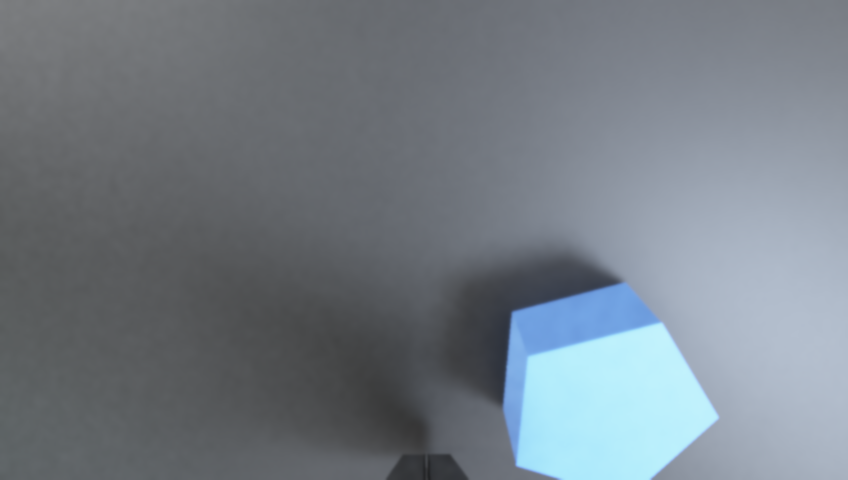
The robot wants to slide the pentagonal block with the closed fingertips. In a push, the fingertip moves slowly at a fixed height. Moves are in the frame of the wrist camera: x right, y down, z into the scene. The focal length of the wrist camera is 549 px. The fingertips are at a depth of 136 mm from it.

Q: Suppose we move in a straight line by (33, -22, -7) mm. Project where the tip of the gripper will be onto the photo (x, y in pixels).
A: (569, 385)

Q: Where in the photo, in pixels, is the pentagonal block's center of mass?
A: (595, 387)

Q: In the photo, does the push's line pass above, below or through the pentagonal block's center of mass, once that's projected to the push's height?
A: Through it

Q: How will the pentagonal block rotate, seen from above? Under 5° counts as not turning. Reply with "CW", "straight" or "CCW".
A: straight

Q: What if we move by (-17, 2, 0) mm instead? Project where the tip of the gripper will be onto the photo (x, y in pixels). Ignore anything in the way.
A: (357, 476)
